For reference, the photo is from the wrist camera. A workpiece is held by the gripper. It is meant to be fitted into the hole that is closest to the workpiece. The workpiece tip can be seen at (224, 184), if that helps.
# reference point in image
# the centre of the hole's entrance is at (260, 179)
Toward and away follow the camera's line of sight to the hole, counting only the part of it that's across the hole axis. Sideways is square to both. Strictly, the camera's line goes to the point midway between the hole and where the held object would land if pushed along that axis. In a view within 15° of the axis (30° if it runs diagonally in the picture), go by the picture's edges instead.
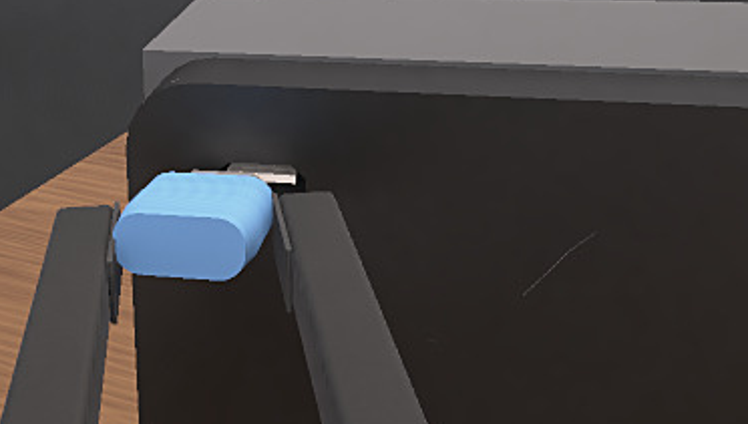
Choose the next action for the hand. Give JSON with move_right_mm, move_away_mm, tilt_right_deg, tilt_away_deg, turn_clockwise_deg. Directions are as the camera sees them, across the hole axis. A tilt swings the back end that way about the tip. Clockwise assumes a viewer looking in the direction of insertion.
{"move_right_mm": 4.8, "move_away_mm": -2.2, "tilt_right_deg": 4, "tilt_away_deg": 6, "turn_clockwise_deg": 1}
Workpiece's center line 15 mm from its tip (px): (201, 215)
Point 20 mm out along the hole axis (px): (236, 236)
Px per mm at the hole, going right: 6.3
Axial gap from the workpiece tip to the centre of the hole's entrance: 2.7 mm
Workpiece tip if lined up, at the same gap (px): (257, 186)
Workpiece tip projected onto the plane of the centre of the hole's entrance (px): (227, 178)
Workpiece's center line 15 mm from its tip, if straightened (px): (203, 227)
